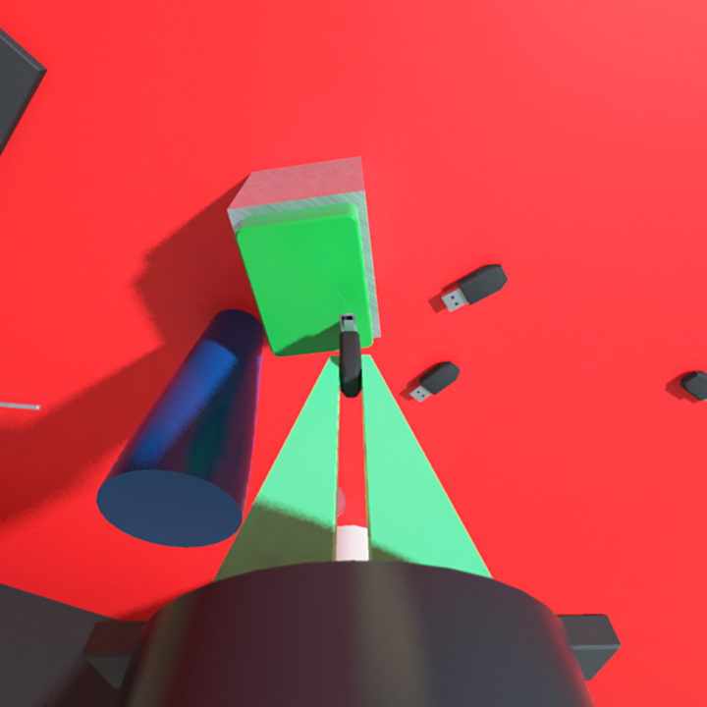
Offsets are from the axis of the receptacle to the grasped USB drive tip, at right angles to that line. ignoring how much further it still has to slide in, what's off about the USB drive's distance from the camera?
it's too far
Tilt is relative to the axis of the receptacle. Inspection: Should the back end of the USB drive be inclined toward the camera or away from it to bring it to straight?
The back end should be inclined 2° away from the camera.
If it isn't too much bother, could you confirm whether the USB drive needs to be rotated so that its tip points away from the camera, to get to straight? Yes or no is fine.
No
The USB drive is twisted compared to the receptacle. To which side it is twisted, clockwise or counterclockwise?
Clockwise
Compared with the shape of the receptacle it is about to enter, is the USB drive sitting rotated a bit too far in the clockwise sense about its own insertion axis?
Yes
